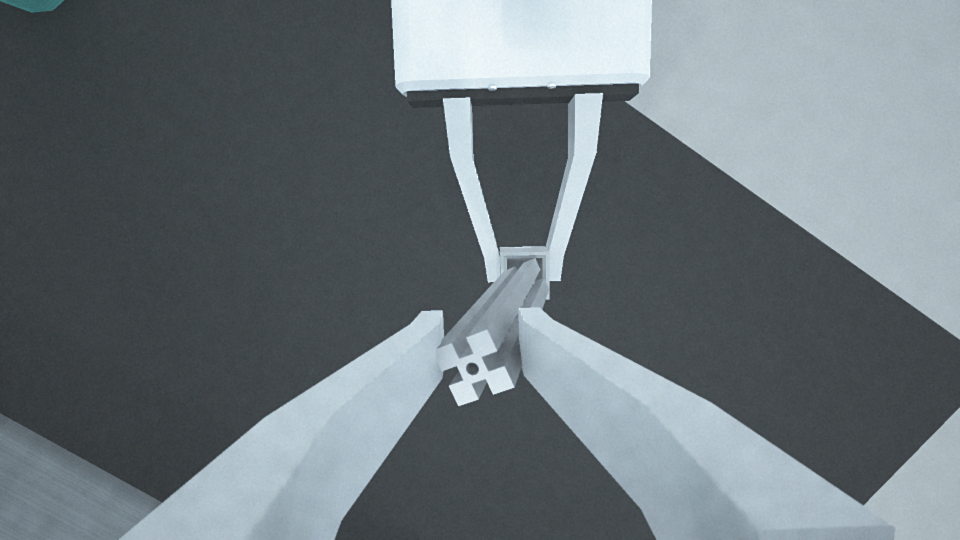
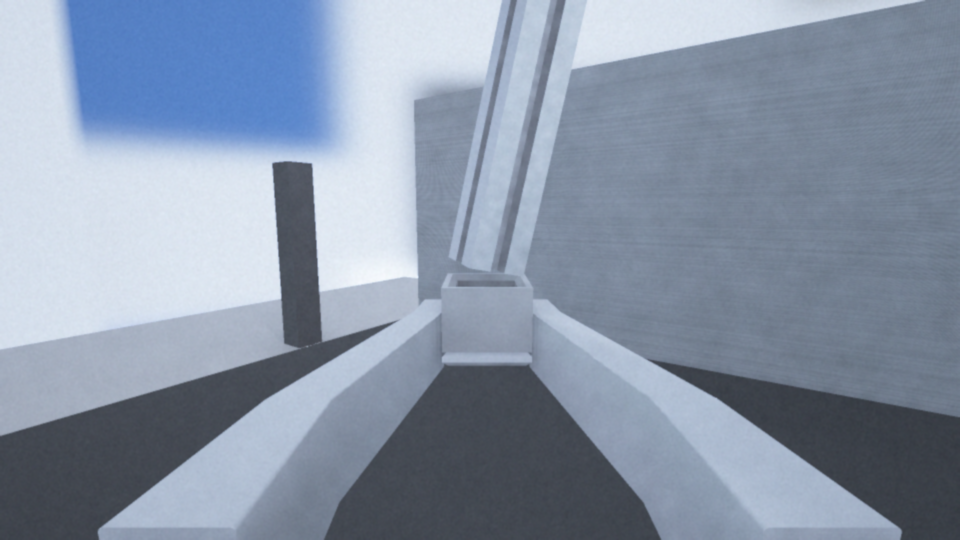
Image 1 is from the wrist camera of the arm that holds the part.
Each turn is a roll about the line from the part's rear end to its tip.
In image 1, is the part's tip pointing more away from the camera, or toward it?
Away
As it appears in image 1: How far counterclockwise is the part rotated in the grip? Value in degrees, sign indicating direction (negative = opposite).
24.3
